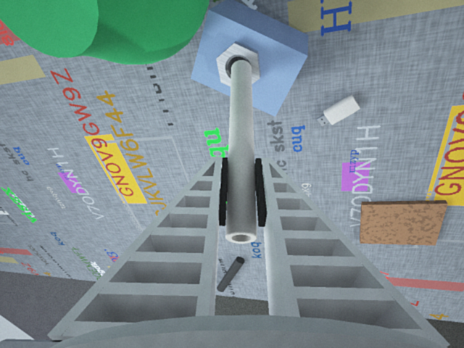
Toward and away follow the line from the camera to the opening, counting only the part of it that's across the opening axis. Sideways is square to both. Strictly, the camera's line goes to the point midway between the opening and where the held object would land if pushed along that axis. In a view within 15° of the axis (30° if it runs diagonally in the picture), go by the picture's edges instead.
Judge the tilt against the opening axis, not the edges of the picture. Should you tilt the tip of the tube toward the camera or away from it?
away

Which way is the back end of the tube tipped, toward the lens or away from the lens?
Away from the lens

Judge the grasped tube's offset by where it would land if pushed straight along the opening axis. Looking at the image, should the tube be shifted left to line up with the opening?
Yes

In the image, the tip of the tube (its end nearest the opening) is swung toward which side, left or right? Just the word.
left

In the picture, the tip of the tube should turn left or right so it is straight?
right

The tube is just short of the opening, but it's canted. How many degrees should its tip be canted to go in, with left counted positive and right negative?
-18°

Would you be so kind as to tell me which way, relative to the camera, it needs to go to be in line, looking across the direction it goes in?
Away from the camera

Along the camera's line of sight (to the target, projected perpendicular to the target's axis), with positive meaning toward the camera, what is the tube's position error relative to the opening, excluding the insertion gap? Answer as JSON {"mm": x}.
{"mm": 1.6}

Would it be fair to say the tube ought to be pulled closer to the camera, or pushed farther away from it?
pushed
